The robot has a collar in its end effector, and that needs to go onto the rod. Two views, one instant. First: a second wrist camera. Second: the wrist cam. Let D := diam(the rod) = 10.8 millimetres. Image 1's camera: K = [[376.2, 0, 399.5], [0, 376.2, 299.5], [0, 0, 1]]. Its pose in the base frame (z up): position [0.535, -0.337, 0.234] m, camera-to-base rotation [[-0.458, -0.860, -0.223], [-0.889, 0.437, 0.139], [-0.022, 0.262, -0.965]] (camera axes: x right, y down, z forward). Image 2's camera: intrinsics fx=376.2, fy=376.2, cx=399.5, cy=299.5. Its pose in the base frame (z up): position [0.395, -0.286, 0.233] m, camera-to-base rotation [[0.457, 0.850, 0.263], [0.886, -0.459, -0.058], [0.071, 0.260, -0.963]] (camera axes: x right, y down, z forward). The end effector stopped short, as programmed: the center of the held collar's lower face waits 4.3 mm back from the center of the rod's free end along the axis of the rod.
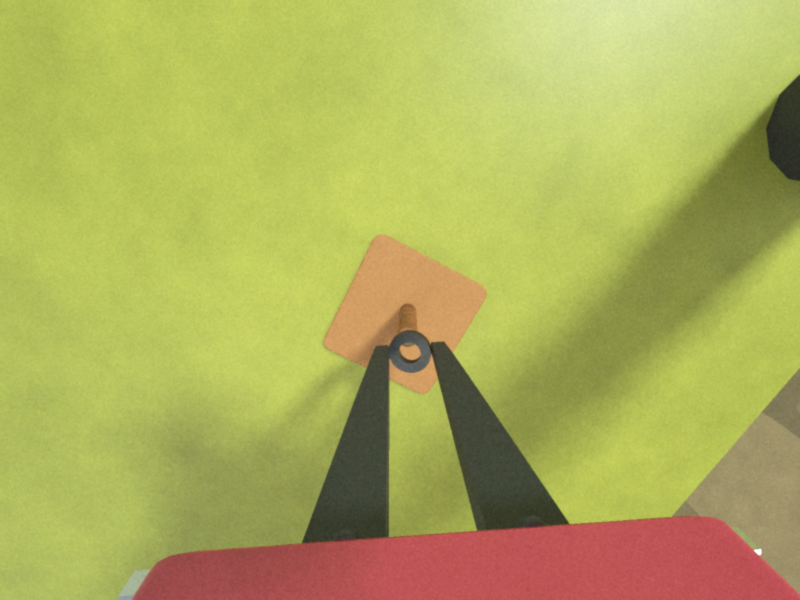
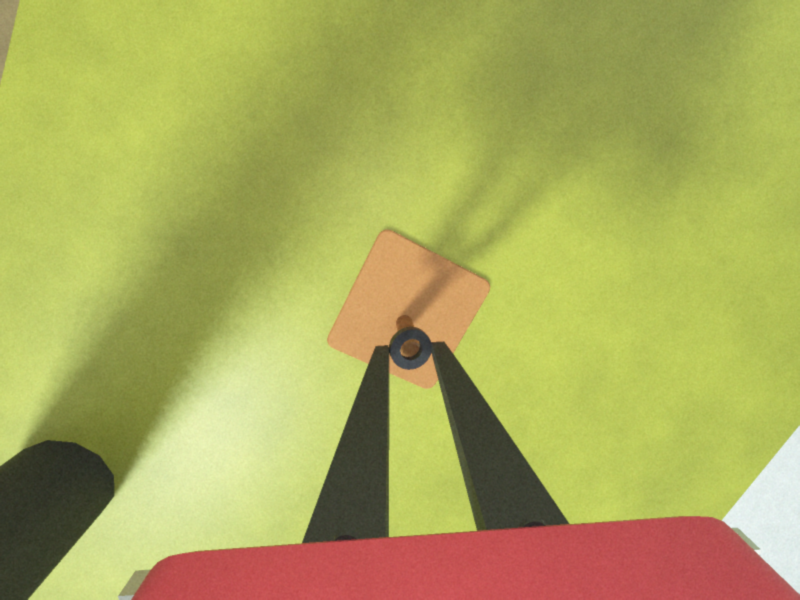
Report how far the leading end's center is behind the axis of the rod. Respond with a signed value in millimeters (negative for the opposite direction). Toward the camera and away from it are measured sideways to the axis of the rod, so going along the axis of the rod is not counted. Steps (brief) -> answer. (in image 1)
Image 1: leading end at [410, 349], rod at [407, 337]
Image 2: leading end at [409, 346], rod at [411, 351]
Let g be the gap along the axis, d the offset away from image 1's camera, and s the offset to the right in image 1
s ≈ 1.7 mm
In image 1 it looks 5.9 mm out along the axis: 0.36 g + 0.93 d - 0.01 s = 5.9
In image 2 it looks -2.8 mm out along the axis: 0.4 g - 0.89 d - 0.21 s = -2.8
Solving: g = 4.3 mm, d = 4.7 mm
=> 4.7
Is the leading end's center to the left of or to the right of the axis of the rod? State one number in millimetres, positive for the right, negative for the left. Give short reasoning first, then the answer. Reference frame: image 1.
Leading end at [410, 349], rod at [407, 337]
Gap along the axis ≈ 4.3 mm
Pushed straight on, it lands at [410, 346]
Its miss has a component of 3.3 px to the right
Scale that way ≈ 1.93 px/mm
Offset = 3.3 / 1.93 = 1.7 mm
=> 1.7
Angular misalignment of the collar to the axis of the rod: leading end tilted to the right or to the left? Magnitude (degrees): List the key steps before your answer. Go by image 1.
Leading end at [410, 349]
10 mm back along its center line: [407, 357]
If it were straight, that would be at [411, 357]
The difference has a component of 3.5 px to the left
At about 2.07 px/mm, that's 3.5 / 2.07 = 1.7 mm
Its back end leans asin(1.7 / 10) = 10° that way, so its leading end points to the right
=> right, 10 degrees
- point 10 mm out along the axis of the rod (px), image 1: [407, 345]
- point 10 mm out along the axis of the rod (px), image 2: [413, 359]
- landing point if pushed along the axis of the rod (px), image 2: [408, 343]
